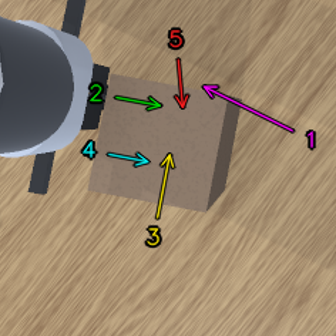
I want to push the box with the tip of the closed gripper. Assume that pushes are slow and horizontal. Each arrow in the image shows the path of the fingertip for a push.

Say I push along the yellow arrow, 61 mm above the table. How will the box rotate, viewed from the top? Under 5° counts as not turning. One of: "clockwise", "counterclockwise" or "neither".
neither

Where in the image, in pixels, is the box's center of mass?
(174, 138)

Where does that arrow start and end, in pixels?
From (157, 217) to (169, 155)
